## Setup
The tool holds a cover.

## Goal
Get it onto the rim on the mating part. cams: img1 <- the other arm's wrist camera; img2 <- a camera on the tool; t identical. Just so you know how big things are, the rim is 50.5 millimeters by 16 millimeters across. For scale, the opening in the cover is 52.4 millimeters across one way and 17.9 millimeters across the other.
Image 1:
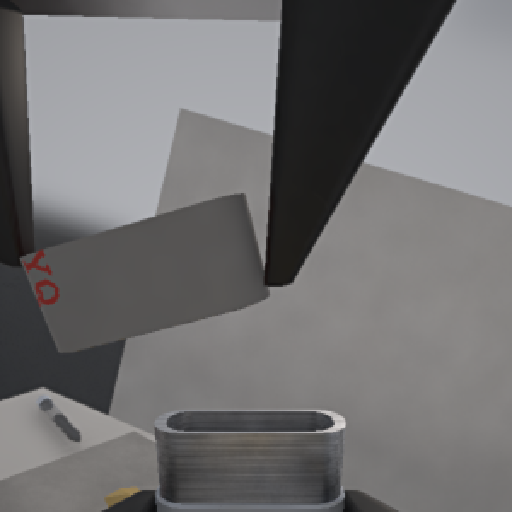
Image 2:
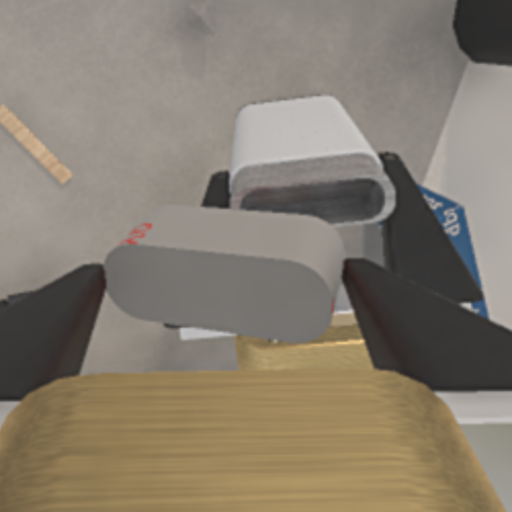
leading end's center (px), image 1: (163, 323)
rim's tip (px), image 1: (250, 420)
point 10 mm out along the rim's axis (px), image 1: (250, 385)
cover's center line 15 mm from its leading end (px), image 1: (143, 263)
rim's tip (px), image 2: (311, 205)
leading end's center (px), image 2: (238, 245)
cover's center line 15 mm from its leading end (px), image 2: (221, 273)
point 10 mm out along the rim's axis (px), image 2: (315, 218)
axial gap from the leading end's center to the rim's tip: 26 mm
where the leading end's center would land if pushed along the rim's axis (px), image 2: (240, 207)
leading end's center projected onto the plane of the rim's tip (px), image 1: (169, 417)
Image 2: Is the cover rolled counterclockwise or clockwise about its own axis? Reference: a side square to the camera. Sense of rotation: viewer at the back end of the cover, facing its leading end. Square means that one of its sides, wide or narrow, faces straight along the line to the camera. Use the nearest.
counterclockwise
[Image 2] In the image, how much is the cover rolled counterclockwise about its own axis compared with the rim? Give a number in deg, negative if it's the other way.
-5
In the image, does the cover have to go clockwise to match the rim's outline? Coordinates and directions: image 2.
No.
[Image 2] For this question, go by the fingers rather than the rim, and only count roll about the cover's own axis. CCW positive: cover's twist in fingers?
+2°
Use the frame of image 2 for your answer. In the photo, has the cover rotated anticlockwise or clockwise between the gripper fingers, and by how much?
It has rotated 2° anticlockwise between the fingers.
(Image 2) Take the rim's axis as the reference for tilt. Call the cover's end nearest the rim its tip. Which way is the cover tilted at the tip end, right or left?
Right
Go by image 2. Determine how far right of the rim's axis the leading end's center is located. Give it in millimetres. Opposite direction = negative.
-22
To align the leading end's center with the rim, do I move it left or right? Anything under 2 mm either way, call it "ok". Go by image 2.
right
